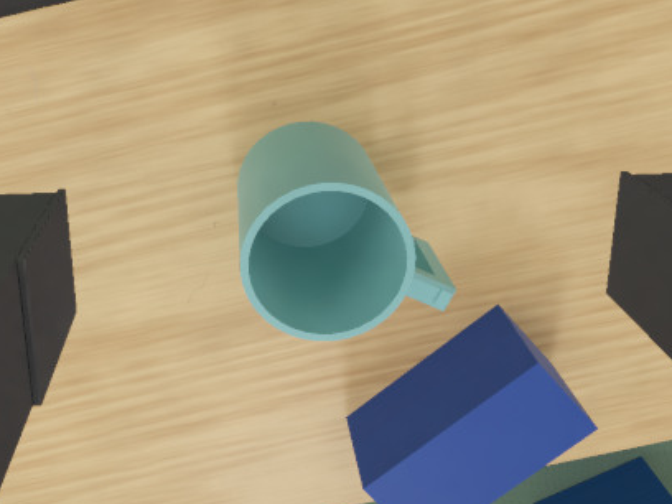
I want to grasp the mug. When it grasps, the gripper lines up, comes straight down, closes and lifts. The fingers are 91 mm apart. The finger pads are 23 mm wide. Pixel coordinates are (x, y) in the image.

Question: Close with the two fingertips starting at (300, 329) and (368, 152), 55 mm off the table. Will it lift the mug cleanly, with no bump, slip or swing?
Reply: Yes.
